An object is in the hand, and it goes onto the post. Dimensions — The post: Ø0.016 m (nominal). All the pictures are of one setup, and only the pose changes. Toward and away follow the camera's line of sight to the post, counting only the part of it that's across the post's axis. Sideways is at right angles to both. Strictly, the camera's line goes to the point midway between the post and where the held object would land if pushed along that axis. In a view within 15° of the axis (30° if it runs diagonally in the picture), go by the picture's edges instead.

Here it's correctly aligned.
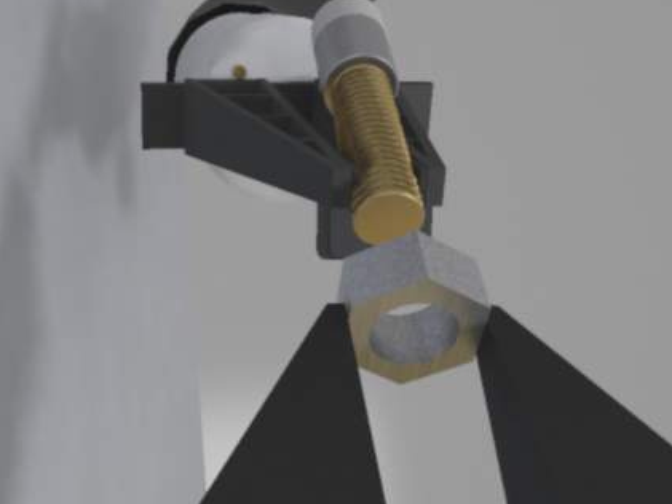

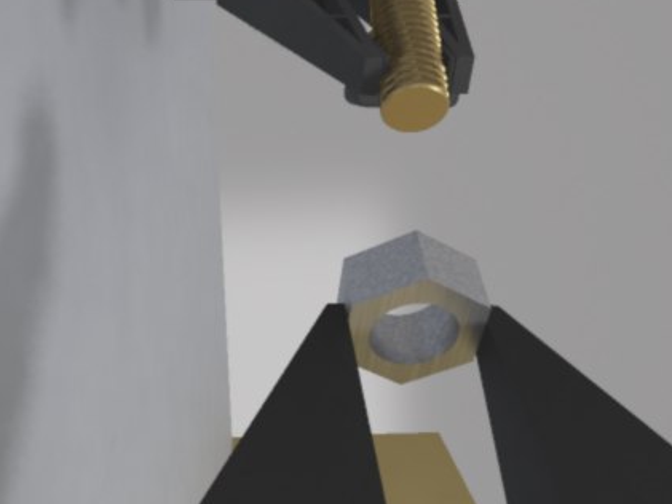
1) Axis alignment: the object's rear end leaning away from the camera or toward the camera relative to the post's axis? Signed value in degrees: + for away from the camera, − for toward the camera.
-12

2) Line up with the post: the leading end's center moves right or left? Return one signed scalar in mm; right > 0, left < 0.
6.4

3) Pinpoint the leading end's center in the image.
[402, 285]

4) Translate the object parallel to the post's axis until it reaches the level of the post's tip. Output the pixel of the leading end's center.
[386, 113]

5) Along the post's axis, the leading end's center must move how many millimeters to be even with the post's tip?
47.1 mm

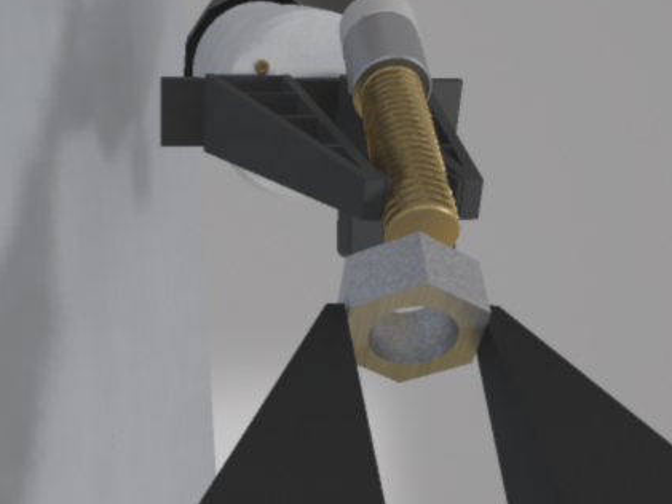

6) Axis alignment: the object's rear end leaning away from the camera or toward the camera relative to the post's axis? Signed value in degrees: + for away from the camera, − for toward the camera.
1

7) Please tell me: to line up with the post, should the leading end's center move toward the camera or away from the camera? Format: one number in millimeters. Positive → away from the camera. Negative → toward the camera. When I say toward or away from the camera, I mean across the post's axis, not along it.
-1.0

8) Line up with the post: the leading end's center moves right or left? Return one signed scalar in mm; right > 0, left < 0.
5.3

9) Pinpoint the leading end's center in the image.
[405, 284]

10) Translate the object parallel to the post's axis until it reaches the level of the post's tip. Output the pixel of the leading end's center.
[397, 244]

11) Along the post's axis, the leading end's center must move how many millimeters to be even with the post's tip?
11.9 mm

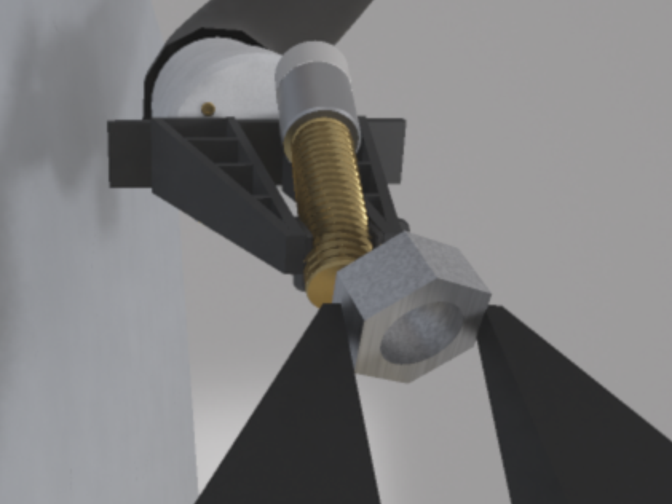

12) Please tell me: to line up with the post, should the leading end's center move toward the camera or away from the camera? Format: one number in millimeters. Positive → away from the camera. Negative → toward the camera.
4.3

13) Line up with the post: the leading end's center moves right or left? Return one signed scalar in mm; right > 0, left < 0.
-9.9

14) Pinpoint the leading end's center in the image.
[391, 286]

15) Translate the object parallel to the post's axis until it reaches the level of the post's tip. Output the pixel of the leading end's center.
[387, 266]

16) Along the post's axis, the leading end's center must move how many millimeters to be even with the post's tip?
5.7 mm

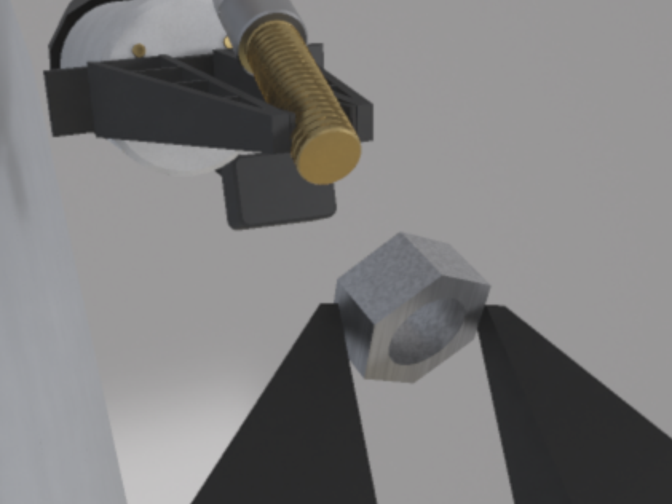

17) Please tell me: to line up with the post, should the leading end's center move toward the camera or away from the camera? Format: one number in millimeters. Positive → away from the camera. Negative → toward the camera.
-4.1

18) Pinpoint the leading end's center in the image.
[387, 288]

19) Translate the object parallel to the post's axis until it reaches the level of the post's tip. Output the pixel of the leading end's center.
[330, 173]

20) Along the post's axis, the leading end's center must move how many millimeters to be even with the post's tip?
39.5 mm

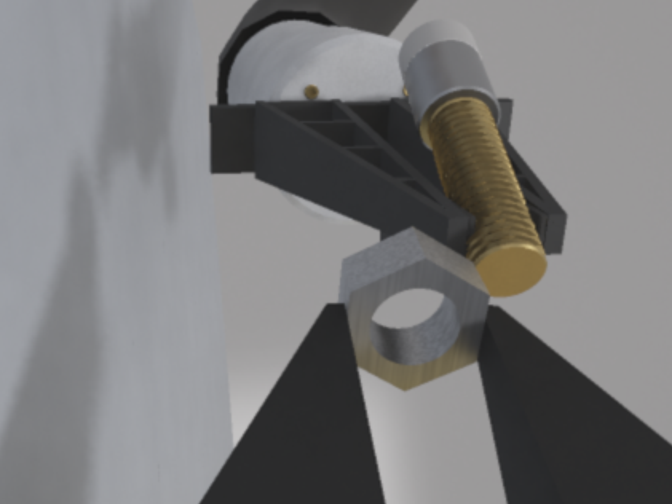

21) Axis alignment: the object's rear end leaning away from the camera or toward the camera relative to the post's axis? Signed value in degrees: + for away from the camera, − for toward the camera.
-15

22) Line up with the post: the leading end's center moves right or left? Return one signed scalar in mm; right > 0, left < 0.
21.1

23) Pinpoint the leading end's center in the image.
[402, 292]

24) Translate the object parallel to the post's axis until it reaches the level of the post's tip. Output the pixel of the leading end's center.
[398, 273]

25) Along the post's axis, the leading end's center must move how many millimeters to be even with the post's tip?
5.5 mm

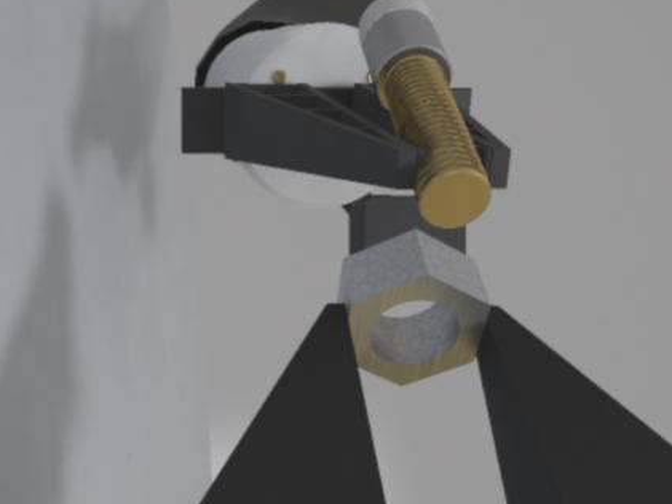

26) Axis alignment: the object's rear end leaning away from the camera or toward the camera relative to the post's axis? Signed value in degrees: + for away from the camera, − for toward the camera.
0

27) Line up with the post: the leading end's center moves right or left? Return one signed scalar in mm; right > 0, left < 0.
15.1

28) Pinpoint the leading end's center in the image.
[402, 286]

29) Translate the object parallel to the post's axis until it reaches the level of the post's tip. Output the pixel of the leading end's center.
[386, 220]

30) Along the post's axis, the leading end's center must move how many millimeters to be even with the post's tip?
22.2 mm

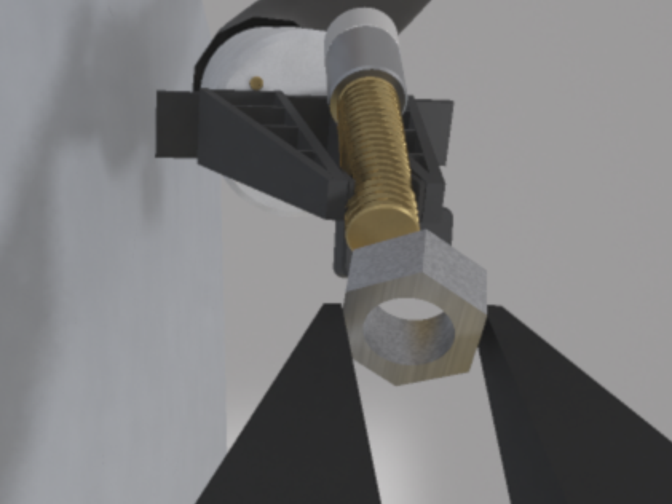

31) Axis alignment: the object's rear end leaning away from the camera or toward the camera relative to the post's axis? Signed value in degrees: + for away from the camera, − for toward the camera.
-5

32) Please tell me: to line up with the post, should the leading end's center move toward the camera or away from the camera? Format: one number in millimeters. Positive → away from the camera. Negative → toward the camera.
-3.0

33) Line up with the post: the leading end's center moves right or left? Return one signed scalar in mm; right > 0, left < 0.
-4.6

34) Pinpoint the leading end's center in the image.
[412, 288]

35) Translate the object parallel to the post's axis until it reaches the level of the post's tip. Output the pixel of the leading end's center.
[406, 242]

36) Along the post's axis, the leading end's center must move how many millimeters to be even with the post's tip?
14.2 mm
